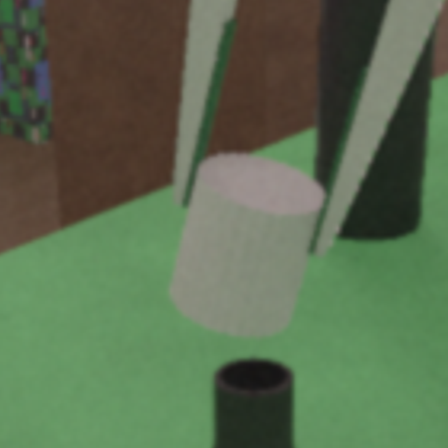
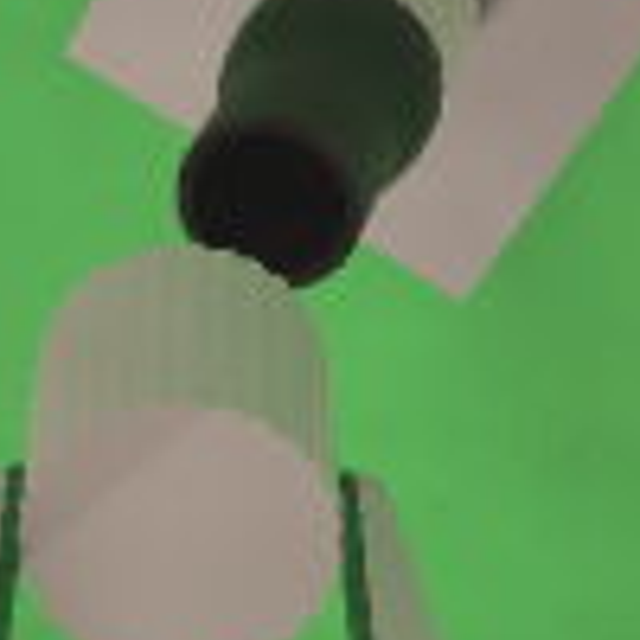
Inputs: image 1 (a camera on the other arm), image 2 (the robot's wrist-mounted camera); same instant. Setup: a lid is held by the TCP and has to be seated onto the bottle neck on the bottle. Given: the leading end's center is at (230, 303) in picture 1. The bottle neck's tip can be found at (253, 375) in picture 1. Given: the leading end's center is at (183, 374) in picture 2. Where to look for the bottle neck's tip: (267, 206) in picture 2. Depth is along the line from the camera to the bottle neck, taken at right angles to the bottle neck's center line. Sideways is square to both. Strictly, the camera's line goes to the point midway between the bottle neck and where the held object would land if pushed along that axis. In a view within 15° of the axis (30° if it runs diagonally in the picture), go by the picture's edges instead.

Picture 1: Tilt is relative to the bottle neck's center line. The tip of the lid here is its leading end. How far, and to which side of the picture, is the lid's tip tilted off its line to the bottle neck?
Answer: 14° to the left
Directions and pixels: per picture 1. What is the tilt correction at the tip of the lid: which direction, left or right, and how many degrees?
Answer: Right, 14°
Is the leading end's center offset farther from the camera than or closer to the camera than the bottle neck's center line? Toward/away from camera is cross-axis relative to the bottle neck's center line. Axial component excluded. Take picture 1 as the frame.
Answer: Closer
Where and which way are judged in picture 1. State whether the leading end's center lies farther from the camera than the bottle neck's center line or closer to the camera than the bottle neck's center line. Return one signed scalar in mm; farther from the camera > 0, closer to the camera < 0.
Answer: -6
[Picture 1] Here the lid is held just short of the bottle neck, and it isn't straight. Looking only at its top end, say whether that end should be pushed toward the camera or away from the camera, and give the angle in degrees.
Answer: Away from the camera, 4°
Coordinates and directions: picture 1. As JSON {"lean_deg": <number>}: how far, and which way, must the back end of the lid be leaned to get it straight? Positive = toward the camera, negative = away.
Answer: {"lean_deg": -4}
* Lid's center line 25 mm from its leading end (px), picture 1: (261, 185)
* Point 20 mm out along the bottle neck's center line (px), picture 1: (254, 284)
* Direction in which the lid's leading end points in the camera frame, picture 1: [-0.22, 0.77, 0.59]
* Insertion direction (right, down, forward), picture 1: [0.02, 0.84, 0.54]
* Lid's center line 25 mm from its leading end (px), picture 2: (180, 540)
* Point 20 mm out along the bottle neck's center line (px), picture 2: (211, 310)
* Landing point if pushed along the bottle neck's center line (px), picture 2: (236, 275)
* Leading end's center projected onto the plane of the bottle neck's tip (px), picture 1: (230, 389)
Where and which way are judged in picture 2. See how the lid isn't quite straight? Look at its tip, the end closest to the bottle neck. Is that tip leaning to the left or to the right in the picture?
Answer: Left
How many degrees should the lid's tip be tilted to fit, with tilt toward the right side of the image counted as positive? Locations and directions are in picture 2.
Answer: 13°
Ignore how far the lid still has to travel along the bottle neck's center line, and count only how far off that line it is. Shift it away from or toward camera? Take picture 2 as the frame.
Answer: Toward
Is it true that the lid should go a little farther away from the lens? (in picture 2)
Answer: No
